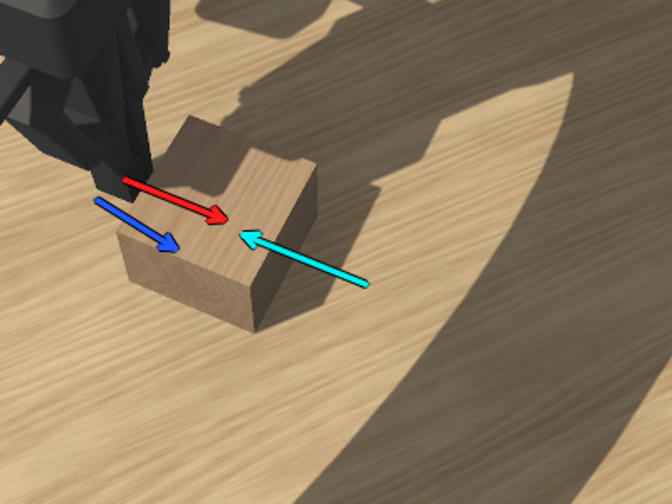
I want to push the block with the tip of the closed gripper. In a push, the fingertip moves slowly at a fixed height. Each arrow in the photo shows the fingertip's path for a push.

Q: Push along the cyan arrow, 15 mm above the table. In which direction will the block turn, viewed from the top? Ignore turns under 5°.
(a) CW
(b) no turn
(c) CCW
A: b
